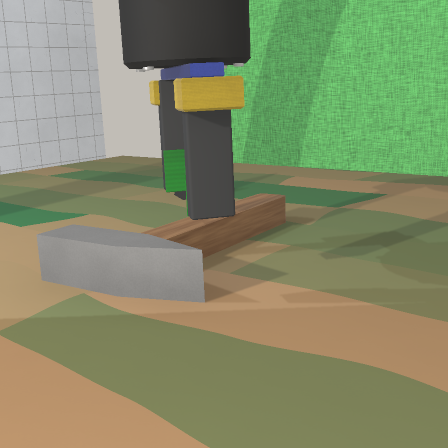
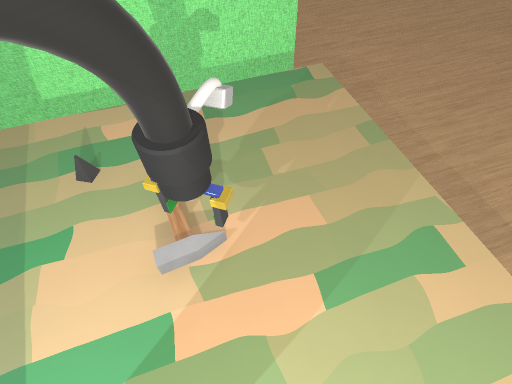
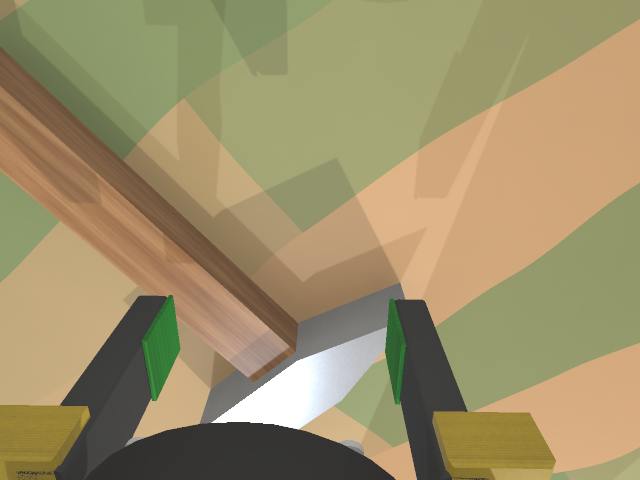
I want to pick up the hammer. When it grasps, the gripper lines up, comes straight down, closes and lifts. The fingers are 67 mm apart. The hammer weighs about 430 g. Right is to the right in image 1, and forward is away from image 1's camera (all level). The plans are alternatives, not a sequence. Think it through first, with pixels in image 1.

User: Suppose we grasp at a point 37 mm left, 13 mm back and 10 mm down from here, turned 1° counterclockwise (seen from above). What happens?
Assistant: Open fingertips: (115, 215) and (127, 244)
Their height above the table: 30 mm
Way in: clear.
Between the pads: nothing. They close 4 mm short of it.
Answer: The fingers miss it, and close on air.

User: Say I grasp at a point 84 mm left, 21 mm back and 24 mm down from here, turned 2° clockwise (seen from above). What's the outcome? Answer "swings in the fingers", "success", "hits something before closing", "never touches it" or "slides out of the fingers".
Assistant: Open fingertips: (34, 247) and (20, 284)
Their height above the table: 16 mm
Way in: clear.
The fingers overlap it by 10 mm from their tips.
They meet a corner or a slope.
That's too steep for friction to hold.
Answer: slides out of the fingers
